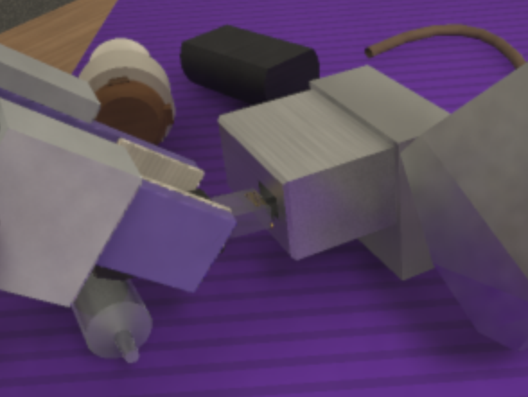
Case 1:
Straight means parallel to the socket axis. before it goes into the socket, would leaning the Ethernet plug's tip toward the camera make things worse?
no
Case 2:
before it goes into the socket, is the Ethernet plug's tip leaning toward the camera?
no
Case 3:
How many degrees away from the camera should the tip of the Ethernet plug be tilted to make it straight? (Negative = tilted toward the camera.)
-4°
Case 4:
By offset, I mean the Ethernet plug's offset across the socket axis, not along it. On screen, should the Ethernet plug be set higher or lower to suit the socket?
higher
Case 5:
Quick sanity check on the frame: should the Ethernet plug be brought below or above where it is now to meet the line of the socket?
Above
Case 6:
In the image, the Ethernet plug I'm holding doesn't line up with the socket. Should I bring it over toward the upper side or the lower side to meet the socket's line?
upper
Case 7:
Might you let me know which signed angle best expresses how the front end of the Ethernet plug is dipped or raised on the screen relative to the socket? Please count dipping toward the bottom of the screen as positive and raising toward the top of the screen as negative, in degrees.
+4°
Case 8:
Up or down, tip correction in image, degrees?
Up 4°
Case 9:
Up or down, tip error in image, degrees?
Down 4°
